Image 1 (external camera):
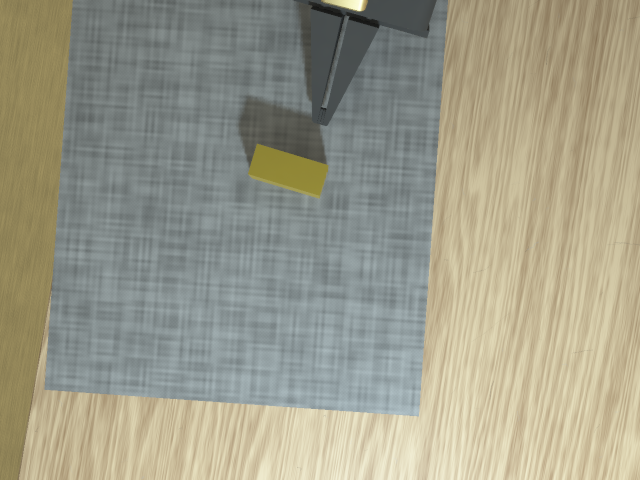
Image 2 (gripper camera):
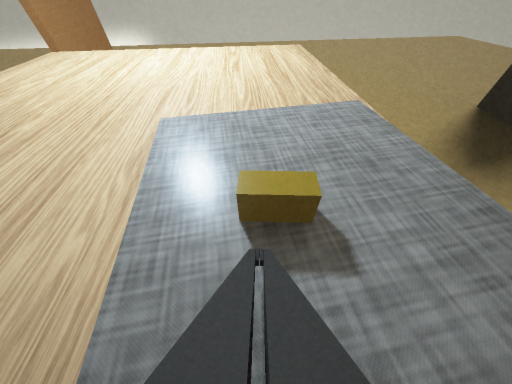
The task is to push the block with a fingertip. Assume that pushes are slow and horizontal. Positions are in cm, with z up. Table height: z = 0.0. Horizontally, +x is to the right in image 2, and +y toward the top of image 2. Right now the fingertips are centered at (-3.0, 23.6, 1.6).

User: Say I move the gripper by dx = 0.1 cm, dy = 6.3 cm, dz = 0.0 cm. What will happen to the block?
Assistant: It slides, and turns clockwise by about 45° (seen from above).

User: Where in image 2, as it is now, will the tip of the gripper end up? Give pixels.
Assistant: (259, 184)

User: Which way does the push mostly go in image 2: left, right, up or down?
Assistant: up

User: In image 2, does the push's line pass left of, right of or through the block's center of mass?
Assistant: Left of it
